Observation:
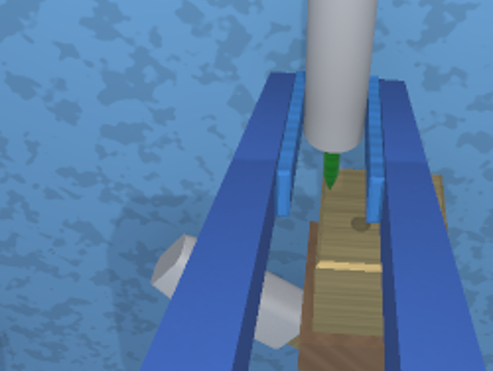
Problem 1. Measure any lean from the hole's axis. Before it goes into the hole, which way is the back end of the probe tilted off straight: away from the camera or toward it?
The back end is tilted 3° toward the camera.
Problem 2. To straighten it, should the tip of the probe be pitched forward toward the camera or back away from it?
The tip should be pitched forward toward the camera.
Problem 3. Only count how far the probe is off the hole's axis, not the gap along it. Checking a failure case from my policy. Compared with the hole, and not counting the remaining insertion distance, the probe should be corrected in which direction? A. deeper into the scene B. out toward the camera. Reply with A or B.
B
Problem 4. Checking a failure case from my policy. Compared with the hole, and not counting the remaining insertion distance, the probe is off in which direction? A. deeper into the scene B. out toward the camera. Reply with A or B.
A
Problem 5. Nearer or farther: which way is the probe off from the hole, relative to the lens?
Farther
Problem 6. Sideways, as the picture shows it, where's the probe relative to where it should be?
Too far left
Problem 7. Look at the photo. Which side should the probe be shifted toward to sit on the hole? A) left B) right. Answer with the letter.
B
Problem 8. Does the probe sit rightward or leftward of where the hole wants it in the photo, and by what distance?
Leftward, 6.4 mm
